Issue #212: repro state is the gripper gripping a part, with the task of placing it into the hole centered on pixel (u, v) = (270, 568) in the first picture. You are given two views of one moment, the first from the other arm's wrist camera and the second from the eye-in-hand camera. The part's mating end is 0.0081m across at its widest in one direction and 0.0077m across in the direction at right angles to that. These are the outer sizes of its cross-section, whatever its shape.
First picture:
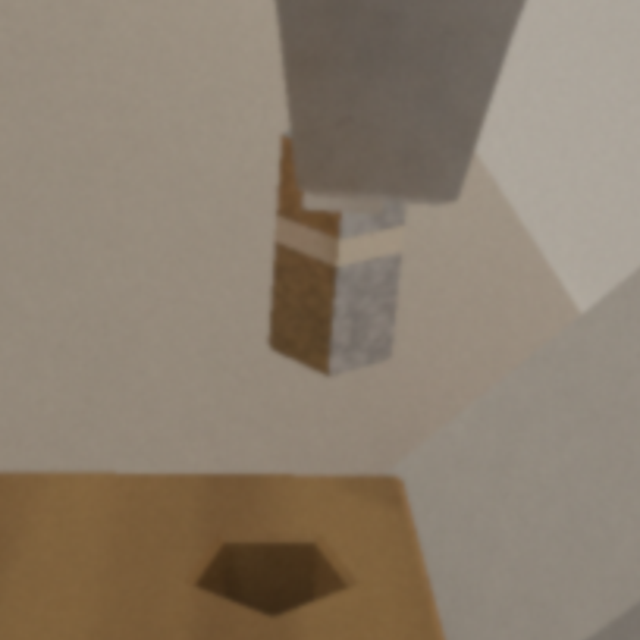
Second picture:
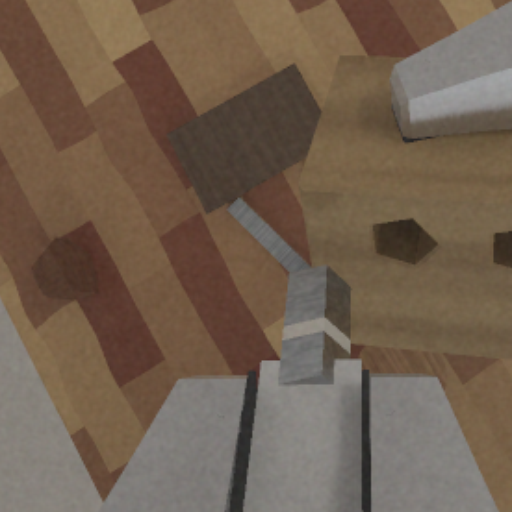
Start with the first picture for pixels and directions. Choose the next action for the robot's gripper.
Tilt the part's back end 3° to the left and 10° away from the viewer, pivoting on its leading end. Roll it 5° anticlockwise, as seen from its back end. Shift the part 4 mm to the left and 9 mm toward the viewer. Then slide it straight in.
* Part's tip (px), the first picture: [329, 345]
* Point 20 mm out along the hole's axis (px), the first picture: [274, 251]
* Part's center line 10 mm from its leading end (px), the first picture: [340, 207]
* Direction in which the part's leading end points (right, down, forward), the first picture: [-0.04, 0.94, 0.33]
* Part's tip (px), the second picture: [317, 285]
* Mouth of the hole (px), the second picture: [402, 243]
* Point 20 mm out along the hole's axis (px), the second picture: [380, 379]
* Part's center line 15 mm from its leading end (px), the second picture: [310, 397]
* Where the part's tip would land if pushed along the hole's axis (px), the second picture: [334, 218]
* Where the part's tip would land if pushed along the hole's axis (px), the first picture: [327, 500]

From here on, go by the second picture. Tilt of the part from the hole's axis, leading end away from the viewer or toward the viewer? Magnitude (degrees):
5° away

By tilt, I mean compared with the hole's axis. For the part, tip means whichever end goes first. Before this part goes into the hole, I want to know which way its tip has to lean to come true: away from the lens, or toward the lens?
Toward the lens

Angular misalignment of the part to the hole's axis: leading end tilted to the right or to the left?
Left

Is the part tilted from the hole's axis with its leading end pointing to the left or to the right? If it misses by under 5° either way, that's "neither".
Left
